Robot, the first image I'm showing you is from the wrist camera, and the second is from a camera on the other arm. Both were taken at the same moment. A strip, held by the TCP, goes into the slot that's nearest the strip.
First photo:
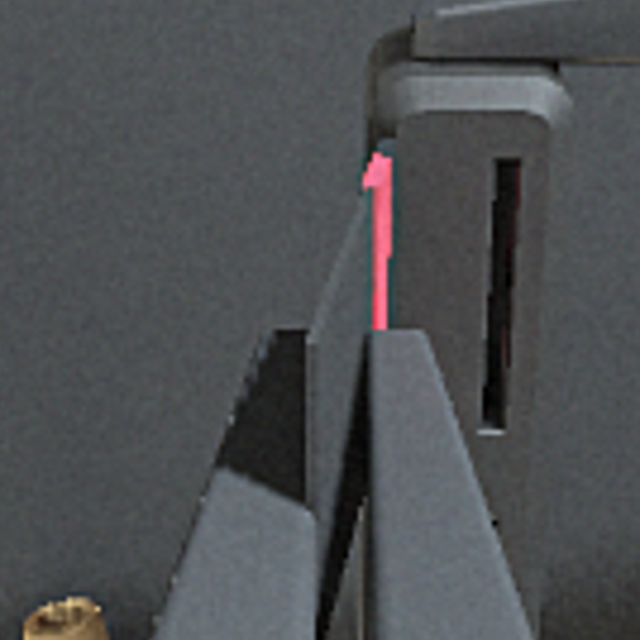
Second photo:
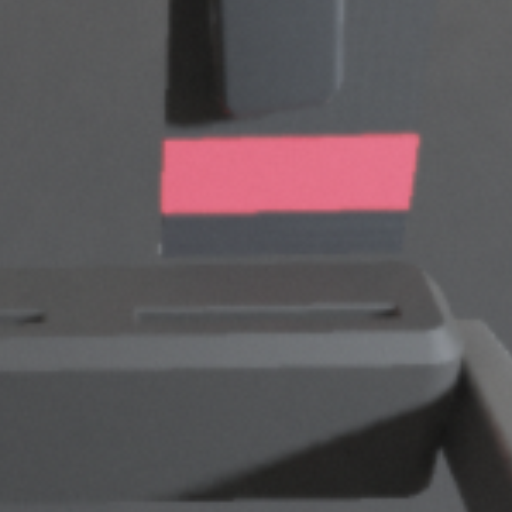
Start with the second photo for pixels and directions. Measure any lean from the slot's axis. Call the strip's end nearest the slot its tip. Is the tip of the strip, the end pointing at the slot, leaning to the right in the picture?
Yes
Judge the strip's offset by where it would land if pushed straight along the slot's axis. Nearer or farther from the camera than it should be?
farther
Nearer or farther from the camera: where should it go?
nearer
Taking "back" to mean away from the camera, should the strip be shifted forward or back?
forward
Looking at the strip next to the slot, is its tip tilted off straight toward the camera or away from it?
Its tip is tilted off toward the camera.
